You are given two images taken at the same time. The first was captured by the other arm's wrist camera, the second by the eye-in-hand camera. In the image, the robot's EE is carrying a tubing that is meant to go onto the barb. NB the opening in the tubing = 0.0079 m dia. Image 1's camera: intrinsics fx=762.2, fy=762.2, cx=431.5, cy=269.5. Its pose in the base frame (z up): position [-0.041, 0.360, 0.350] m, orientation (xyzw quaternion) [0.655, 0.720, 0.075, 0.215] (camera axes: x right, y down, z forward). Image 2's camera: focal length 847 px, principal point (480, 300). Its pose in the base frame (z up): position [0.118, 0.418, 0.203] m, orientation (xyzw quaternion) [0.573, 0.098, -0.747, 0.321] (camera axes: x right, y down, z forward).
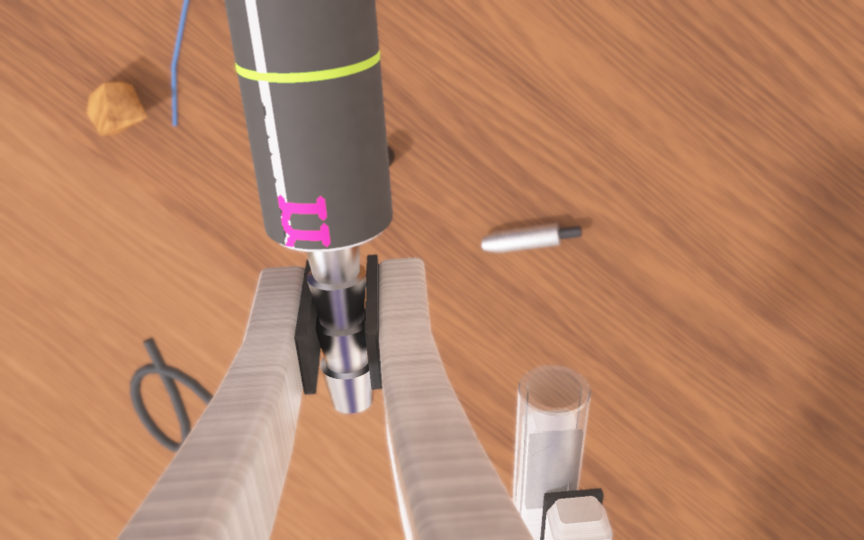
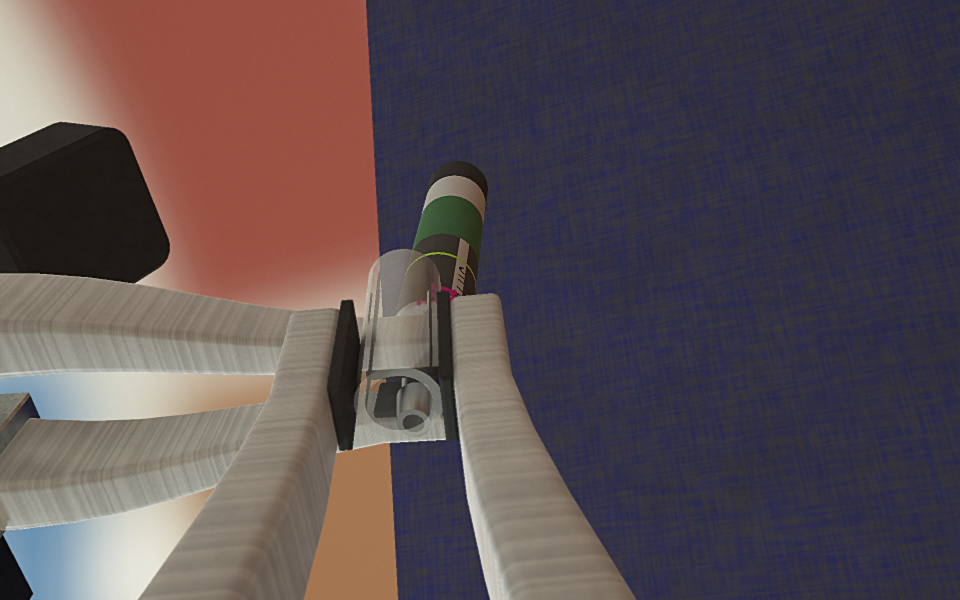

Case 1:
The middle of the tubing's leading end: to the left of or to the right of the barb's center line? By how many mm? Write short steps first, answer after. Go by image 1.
Leading end at (554, 387), barb at (352, 399)
Gap along the axis ≈ 3.1 mm
Pushed straight on, it lands at (555, 370)
Its miss has a component of 203.3 px right
Scale that way ≈ 7.08 px/mm
Offset = 203.3 / 7.08 = 28.7 mm
So: right, 28.7 mm
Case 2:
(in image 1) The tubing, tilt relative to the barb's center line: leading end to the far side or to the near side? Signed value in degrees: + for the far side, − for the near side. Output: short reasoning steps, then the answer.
Leading end at (554, 387)
20 mm back along its center line: (546, 477)
If it were straight, that would be at (550, 487)
The difference has a component of 10.1 px to the far side
At about 4.7 px/mm, that's 10.1 / 4.7 = 2.1 mm
Its back end leans asin(2.1 / 20) = 6° that way, so its leading end points to the near side
So: -6
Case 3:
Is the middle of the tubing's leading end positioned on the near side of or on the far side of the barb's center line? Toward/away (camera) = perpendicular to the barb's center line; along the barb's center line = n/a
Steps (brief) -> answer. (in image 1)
Image 1: leading end at (554, 387), barb at (352, 399)
Image 2: leading end at (404, 279), barb at (413, 423)
Let g be the gap along the axis, d the offset away from image 1's camera, and s the offset to the right in image 1
s ≈ 28.7 mm
In image 1 it looks 2.6 mm out along the axis: 0.78 g - 0.62 d + 0.11 s = 2.6
In image 2 it looks -5.2 mm across the axis (right is positive): 0.94 d - 0.34 s = -5.2
Solving: g = 3.1 mm, d = 4.8 mm
So: far side
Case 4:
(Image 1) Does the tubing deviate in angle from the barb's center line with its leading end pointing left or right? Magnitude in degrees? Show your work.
Leading end at (554, 387)
20 mm back along its center line: (546, 477)
If it were straight, that would be at (550, 487)
The difference has a component of 2.3 px left
At about 6.28 px/mm, that's 2.3 / 6.28 = 0.4 mm
Its back end leans asin(0.4 / 20) = 1° that way, so its leading end points right
So: right, 1°
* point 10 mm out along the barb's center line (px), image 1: (359, 453)
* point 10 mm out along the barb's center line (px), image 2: (405, 463)
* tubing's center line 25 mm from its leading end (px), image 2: (400, 379)
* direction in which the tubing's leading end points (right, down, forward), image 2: [-0.06, -0.50, 0.86]
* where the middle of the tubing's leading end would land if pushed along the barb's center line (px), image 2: (407, 269)
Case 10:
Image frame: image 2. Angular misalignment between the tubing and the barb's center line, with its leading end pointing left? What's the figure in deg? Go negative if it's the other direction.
6
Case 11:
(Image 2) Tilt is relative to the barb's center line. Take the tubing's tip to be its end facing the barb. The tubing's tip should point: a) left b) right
b
